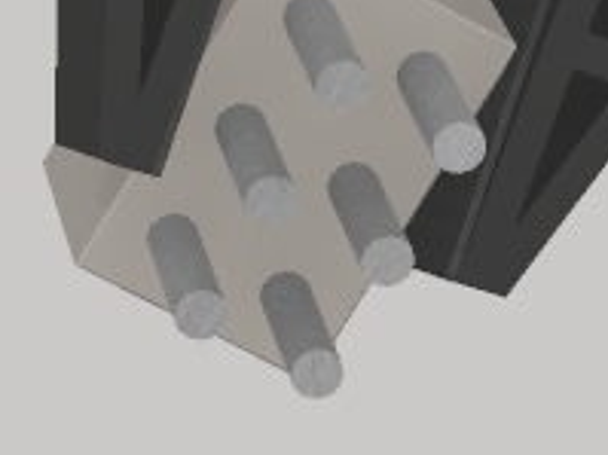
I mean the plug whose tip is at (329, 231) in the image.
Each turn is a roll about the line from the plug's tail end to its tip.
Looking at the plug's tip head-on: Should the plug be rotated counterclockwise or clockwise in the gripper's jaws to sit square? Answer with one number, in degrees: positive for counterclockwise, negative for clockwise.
8.0

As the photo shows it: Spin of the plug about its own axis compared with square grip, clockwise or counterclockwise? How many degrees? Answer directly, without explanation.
clockwise, 8.0°

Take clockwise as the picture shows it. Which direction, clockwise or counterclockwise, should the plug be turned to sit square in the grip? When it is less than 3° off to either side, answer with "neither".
counterclockwise
